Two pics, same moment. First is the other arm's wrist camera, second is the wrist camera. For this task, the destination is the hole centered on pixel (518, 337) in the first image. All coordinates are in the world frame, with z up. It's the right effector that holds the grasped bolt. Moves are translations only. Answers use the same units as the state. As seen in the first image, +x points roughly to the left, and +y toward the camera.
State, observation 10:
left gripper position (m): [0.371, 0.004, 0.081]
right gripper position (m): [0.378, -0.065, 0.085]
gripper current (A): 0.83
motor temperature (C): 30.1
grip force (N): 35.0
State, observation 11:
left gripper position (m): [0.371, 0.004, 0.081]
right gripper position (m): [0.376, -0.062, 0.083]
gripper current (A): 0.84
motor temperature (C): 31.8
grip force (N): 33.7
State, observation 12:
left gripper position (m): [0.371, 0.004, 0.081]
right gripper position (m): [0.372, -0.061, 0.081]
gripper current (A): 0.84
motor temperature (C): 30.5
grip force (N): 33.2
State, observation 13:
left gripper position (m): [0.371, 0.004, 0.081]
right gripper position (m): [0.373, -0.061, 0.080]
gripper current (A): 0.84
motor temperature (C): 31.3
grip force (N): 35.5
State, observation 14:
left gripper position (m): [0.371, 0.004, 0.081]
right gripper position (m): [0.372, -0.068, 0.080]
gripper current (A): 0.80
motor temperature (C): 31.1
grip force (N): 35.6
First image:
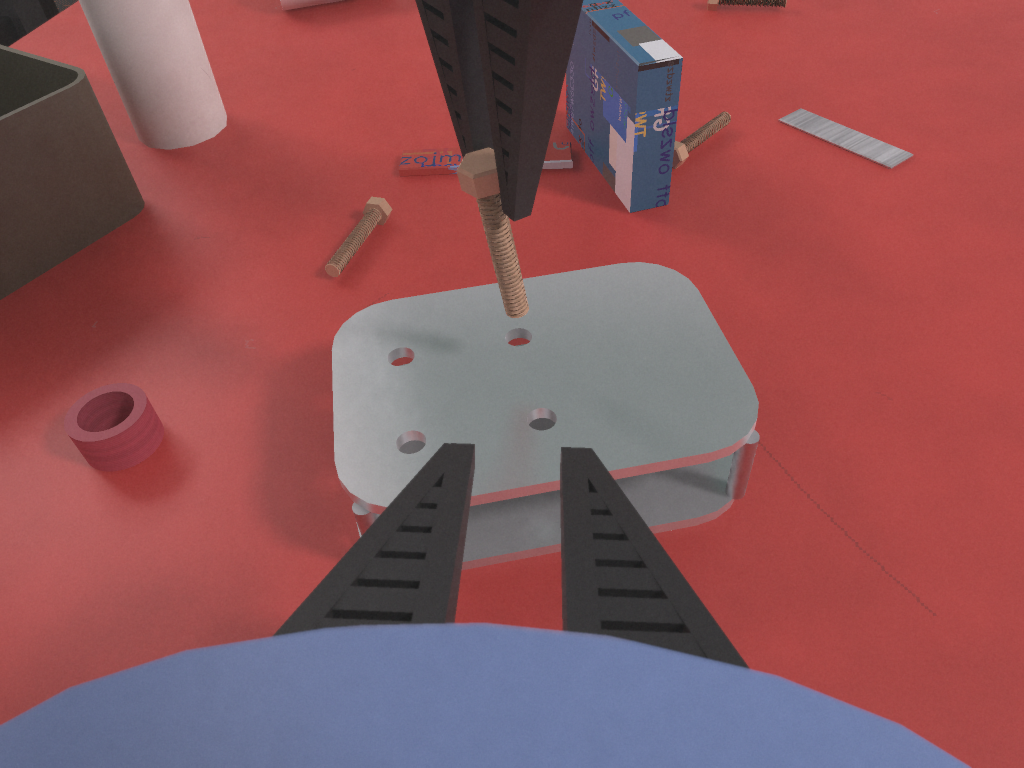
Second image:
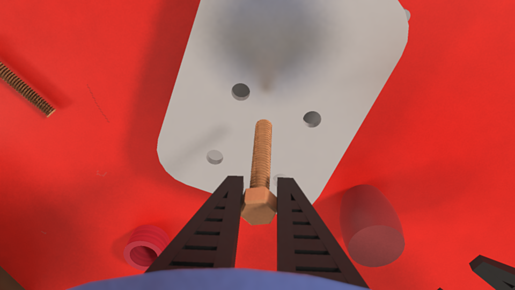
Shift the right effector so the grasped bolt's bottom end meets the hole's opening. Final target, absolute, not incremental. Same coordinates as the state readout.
[0.372, -0.079, 0.061]
